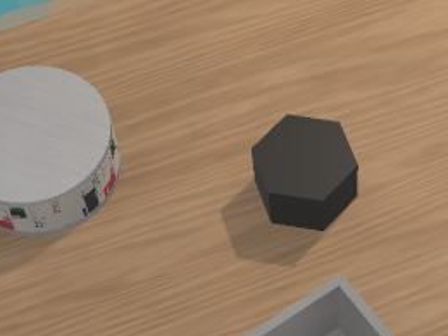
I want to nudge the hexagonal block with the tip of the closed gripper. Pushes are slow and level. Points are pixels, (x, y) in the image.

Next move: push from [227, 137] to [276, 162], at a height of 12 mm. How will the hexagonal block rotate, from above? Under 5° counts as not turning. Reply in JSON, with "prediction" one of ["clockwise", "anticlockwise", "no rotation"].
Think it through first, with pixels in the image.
In the image, it goes mostly right.
The center of mass is at [305, 172].
The push's line passes through the center of mass.
Pushing right, through the center of mass, slides it with almost no turn.
Answer: {"prediction": "no rotation"}
